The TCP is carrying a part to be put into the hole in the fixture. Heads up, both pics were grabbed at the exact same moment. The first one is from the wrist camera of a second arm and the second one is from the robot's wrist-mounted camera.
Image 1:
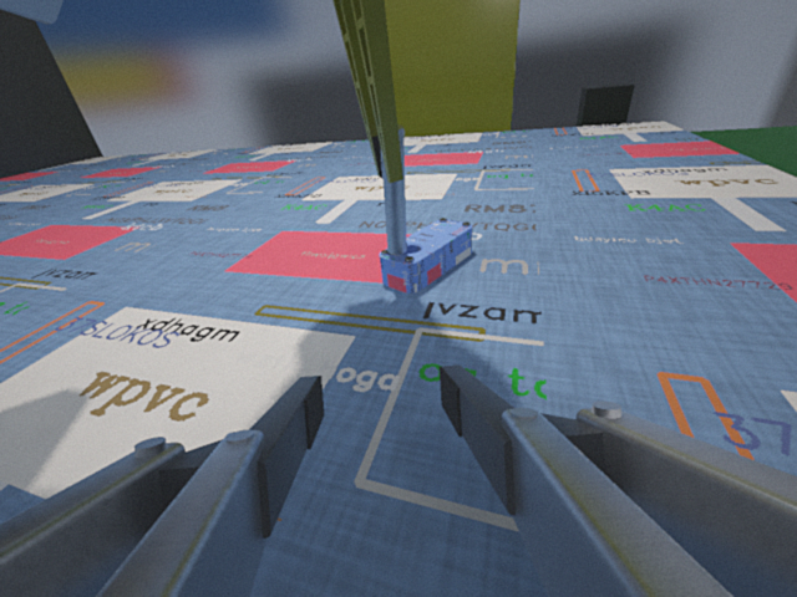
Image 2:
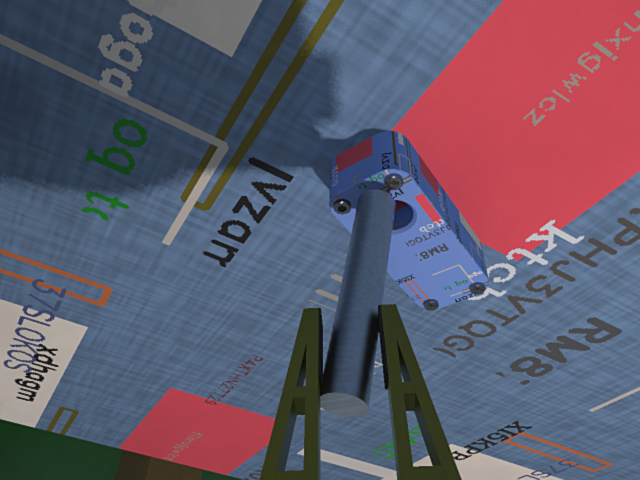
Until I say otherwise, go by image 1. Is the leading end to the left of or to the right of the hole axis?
Left
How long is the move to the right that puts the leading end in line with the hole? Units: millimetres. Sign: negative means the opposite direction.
8.5
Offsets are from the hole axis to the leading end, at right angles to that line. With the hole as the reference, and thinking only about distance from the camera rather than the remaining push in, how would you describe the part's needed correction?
Further from the camera
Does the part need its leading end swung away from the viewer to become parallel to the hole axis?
No
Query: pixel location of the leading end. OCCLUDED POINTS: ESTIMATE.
(397, 249)
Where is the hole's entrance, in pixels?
(410, 248)
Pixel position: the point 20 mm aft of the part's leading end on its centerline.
(395, 221)
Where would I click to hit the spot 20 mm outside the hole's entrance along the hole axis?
(407, 219)
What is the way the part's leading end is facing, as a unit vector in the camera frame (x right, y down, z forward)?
[0.06, 0.77, 0.64]
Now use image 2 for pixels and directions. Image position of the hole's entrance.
(392, 217)
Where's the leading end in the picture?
(376, 203)
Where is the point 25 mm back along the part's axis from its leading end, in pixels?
(367, 259)
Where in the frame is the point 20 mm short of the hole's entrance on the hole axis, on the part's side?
(395, 260)
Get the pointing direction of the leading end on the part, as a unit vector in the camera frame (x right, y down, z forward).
[0.18, -0.73, 0.66]
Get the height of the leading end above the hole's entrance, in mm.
3.9
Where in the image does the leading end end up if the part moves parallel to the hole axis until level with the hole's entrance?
(376, 195)
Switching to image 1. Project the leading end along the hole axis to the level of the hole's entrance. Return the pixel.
(397, 254)
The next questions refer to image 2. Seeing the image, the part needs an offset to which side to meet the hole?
The right
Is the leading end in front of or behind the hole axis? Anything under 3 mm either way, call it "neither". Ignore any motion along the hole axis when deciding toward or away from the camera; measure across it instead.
In front
